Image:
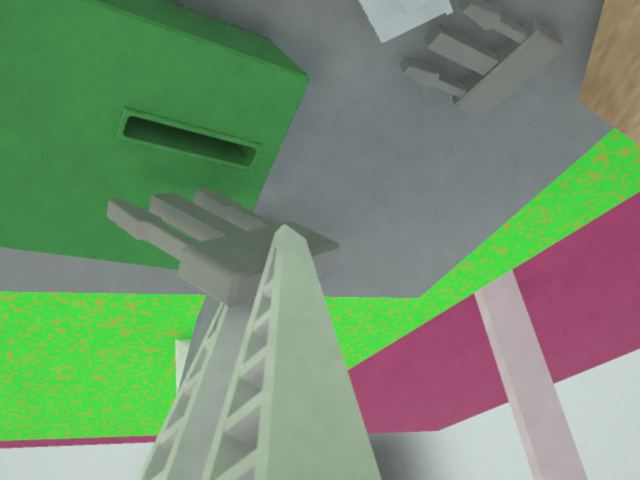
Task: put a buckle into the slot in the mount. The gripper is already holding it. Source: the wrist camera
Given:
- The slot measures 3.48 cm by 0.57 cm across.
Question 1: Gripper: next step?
Tilt the buckle's back end 28.0 degrees to the left and 9.5 degrees toward the viewer, pivoting on its leading end. Turn it 5.2 degrees clockwise, as seen from its back end. Move the buckle 13.7 mm to the right and 6.8 mm toward the viewer. Then push it straight in.
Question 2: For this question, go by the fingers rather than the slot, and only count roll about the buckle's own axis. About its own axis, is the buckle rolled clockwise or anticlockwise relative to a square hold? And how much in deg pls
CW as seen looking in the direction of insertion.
Anticlockwise, 8.1 degrees
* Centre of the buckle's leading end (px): [159, 201]
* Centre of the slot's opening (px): [193, 142]
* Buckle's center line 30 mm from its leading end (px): [248, 249]
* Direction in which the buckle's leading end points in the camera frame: [-0.79, -0.39, 0.47]
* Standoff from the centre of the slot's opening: 8.5 mm
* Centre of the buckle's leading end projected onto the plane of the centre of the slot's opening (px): [153, 184]
